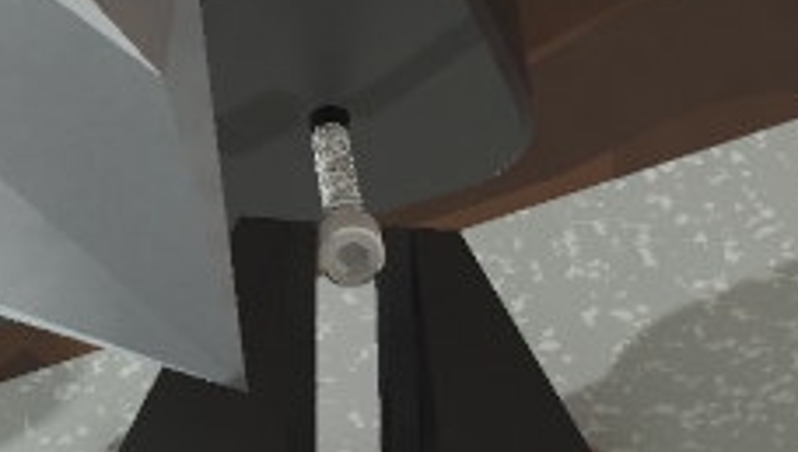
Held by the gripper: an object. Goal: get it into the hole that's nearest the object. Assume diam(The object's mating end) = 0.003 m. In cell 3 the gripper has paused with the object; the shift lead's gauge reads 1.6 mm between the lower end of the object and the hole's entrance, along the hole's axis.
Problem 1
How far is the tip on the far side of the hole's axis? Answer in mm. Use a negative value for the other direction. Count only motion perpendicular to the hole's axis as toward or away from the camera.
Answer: 0.2
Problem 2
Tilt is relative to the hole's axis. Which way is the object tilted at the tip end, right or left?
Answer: Left
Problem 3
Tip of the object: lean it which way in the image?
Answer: Right
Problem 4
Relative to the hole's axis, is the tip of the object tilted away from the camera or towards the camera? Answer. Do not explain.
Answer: away
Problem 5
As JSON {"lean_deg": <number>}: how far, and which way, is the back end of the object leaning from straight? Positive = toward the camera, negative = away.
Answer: {"lean_deg": 20}
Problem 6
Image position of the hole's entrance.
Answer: (330, 123)
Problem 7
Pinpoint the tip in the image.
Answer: (330, 138)
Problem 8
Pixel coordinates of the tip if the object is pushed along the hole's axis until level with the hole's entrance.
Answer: (330, 124)
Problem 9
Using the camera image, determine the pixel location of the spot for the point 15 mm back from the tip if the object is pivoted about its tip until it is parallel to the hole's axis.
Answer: (330, 284)
